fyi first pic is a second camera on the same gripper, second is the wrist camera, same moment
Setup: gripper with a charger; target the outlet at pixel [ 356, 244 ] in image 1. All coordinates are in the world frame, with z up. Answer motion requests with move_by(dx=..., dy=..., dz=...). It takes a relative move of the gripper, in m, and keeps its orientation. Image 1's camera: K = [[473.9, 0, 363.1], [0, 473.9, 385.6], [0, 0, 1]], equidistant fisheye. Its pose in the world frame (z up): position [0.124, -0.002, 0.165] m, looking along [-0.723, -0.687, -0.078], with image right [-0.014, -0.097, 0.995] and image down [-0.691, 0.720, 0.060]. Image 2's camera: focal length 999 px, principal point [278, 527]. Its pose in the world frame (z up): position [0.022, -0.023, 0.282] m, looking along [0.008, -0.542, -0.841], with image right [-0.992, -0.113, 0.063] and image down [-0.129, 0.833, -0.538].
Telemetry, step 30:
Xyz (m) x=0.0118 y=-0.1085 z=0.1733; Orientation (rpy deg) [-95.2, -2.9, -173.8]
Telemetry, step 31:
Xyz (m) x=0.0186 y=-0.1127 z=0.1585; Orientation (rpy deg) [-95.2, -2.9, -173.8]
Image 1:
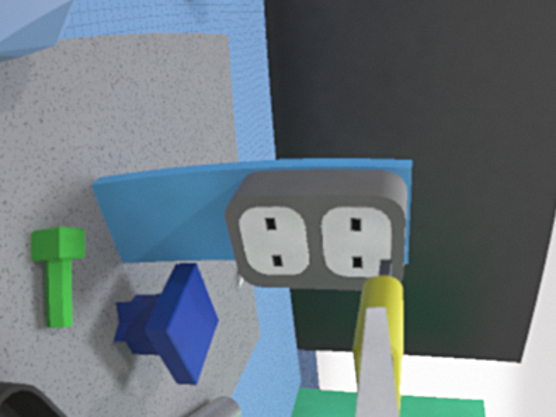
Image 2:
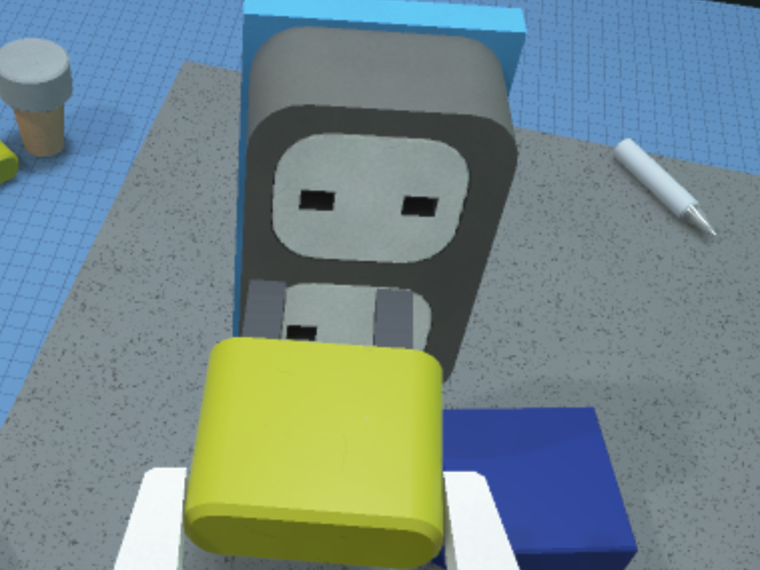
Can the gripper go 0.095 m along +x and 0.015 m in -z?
move_by(dx=0.0950, dy=0.0000, dz=-0.0150)
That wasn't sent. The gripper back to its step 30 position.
move_by(dx=-0.0068, dy=0.0042, dz=0.0148)
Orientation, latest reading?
[-95.2, -2.9, -173.8]
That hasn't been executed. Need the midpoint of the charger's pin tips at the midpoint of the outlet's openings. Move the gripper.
move_by(dx=-0.0060, dy=-0.0454, dz=-0.0169)
